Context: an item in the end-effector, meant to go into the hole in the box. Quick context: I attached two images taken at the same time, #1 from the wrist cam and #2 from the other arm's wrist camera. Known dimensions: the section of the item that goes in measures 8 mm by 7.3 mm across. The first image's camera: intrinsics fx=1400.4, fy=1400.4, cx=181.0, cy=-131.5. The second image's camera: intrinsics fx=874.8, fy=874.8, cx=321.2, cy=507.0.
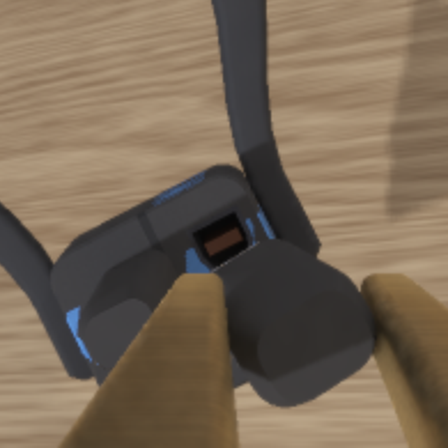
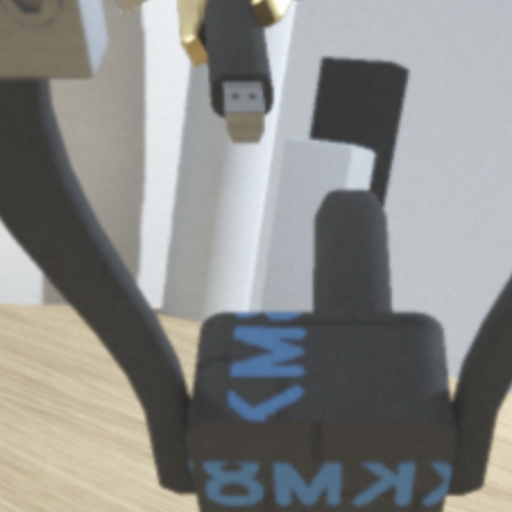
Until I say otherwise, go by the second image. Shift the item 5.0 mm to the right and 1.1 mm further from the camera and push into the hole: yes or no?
No. Tilt the item's back end 7° to the right, pivoting on its leading end. Twist it 3° clockwise, as seen from its back end. Then make that move, and guide it straight in.
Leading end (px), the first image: (246, 282)
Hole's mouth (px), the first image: (223, 242)
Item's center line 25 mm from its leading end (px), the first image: (273, 307)
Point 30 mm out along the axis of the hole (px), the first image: (222, 269)
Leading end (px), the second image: (246, 128)
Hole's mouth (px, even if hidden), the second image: (252, 360)
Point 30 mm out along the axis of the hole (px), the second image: (261, 244)
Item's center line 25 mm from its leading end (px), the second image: (238, 66)
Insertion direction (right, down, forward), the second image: [-0.01, 0.81, -0.58]
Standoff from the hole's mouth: 65.7 mm
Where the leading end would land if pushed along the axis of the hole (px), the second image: (223, 352)
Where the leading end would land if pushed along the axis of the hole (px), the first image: (242, 220)
